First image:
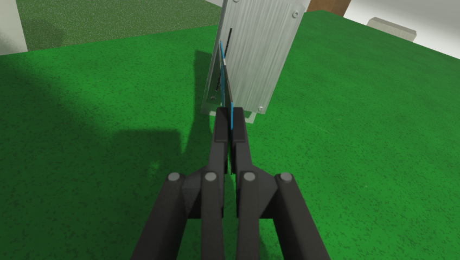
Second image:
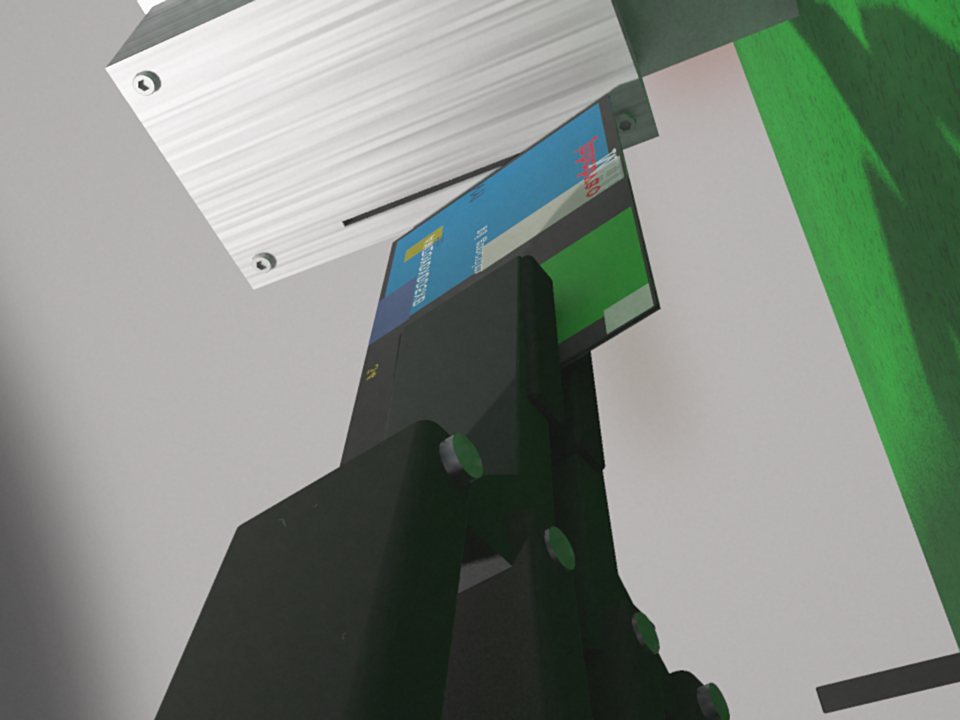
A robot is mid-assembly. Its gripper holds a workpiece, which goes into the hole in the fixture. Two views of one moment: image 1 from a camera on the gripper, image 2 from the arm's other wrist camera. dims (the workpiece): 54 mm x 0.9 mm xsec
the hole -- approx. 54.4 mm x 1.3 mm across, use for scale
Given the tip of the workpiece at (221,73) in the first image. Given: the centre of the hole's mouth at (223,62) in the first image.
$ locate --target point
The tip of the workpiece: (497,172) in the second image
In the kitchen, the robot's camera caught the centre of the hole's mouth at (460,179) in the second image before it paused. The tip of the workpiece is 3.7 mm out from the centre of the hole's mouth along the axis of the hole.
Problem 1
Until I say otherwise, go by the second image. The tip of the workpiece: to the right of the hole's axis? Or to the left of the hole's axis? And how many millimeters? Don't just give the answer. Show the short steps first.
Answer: Tip at (497,172), hole at (460,179)
Gap along the axis ≈ 3.7 mm
Pushed straight in, it lands at (496,163)
Its miss has a component of 35.9 px to the right
Scale that way ≈ 4.85 px/mm
Offset = 35.9 / 4.85 = 7.4 mm
Answer: Right, 7.4 mm
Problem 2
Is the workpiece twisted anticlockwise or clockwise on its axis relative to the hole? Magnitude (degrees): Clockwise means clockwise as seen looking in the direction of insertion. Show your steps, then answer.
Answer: Across its tip, its midline runs from (399,240) to (602,98)
Matched to the hole, that would run from (383,216) to (616,125)
So it's rolled about 14° anticlockwise
Answer: Anticlockwise, 14°
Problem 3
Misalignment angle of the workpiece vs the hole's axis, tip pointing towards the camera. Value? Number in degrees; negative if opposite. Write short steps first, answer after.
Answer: If it were straight, the workpiece would be seen about 27° from end-on
It's seen about 21° from end-on
Its back end leans 27 - 21 = 6° nearer to the camera, so its tip points further from the camera
Answer: -6
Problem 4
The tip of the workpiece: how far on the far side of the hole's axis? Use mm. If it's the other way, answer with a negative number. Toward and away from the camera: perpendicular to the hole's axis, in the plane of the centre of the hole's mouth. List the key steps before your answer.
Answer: The second image: tip at (497,172), hole at (460,179)
The first image: tip at (221,73), hole at (223,62)
Let g be the gap along the axis, d the offset away from the second image's camera, and s the offset to the right in the second image
s ≈ 7.4 mm
In the second image it looks -1.8 mm out along the axis: 0.46 g + 0.89 d - 0.03 s = -1.8
In the first image it looks 9.0 mm out along the axis: 0.37 g - 0.52 d + 0.77 s = 9.0
Solving: g = 3.7 mm, d = -3.7 mm
Answer: -3.7
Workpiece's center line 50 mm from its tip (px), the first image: (226,107)
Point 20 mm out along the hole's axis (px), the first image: (222,72)
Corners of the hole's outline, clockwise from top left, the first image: (230,29), (231,29), (217,90), (216,89)
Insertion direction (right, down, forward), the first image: [0.00, -0.60, 0.80]
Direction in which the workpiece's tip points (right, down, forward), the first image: [-0.09, -0.63, 0.77]
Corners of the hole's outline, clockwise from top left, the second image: (347,220), (578,130), (580,136), (349,225)
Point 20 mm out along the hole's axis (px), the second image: (458,227)
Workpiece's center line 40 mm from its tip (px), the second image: (493,259)
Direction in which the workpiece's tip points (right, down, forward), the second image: [0.02, -0.52, 0.85]
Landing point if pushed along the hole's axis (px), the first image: (221,71)
